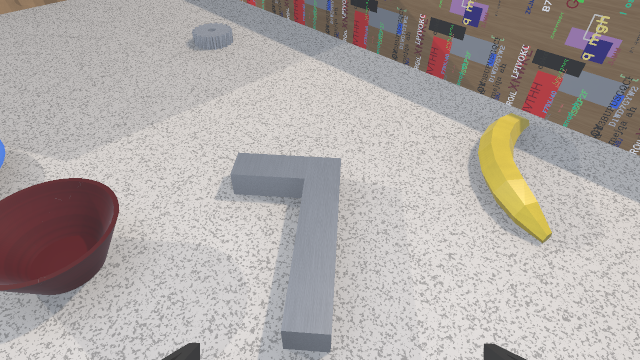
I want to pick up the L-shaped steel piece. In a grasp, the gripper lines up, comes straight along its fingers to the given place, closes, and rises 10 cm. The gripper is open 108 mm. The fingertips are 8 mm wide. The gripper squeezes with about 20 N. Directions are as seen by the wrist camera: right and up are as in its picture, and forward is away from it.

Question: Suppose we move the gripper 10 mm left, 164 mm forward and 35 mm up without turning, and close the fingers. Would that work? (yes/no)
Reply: yes

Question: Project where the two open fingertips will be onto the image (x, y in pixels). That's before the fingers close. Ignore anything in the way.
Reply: (251, 217) and (385, 218)
